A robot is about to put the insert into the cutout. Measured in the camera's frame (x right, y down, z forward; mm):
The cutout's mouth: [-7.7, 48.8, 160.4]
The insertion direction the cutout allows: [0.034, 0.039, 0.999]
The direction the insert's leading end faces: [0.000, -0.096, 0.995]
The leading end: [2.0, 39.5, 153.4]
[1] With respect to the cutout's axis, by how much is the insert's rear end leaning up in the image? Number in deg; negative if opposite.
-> -7.7
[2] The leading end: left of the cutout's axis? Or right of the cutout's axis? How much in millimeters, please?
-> Right, 9.9 mm
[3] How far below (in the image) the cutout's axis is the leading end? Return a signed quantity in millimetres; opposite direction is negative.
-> -9.0
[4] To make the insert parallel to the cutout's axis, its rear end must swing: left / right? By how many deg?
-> Left, 1.9°
